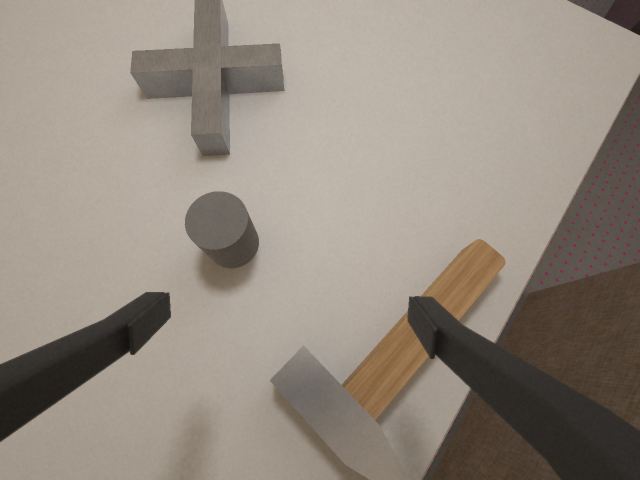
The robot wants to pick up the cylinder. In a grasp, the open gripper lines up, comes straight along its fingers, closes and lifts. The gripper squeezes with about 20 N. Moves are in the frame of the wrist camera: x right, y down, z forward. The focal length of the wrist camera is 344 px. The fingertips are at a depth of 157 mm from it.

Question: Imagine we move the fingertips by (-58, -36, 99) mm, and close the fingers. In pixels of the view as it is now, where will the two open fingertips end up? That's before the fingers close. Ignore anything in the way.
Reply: (150, 231) and (296, 234)

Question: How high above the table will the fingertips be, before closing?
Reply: 39 mm

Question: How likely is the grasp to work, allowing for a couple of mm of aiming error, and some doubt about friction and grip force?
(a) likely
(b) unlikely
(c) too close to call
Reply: a

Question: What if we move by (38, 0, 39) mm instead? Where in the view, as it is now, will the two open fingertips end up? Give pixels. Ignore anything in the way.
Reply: (268, 291) and (457, 294)
